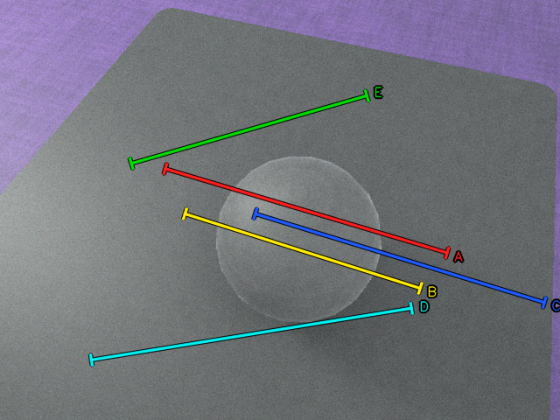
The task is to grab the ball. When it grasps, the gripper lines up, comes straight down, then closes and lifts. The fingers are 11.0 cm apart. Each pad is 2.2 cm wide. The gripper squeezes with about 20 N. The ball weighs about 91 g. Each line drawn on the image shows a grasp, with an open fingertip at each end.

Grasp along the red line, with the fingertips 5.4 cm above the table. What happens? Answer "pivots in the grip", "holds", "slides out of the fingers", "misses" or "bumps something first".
slides out of the fingers
